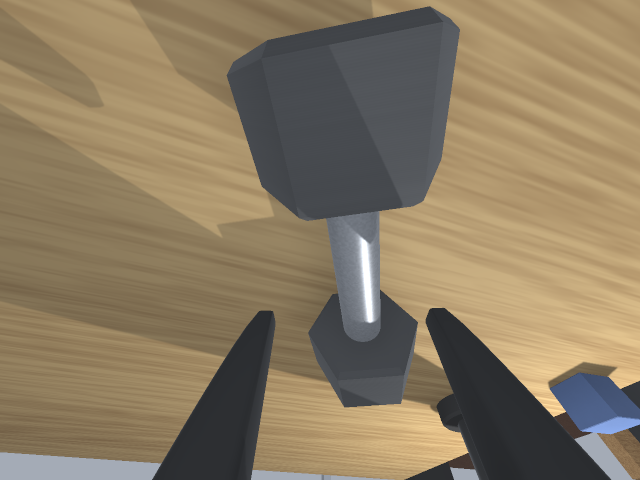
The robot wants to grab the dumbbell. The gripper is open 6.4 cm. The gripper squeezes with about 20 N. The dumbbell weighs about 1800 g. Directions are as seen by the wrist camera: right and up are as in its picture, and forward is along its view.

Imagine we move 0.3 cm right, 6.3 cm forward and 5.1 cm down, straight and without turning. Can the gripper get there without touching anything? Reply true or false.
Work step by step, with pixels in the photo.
Path of the gripper's tip: (350, 315) to (342, 360)
Height above the table: 6.3 cm to 4.1 cm
After 4.6 cm, a finger hits the dumbbell at (403, 354).
Answer: false

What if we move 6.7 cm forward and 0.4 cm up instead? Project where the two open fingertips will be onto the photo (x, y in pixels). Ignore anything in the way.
(293, 279) and (383, 278)

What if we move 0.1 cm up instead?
(274, 314) and (427, 312)

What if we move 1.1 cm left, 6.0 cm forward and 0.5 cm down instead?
(275, 295) and (369, 294)

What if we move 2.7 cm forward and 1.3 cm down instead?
(284, 325) and (404, 323)

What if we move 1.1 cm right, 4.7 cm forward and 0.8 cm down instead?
(306, 305) and (410, 303)

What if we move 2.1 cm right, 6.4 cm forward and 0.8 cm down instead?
(322, 298) and (415, 296)

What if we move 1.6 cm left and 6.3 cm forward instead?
(268, 286) and (361, 285)

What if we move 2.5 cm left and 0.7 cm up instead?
(214, 299) and (366, 296)
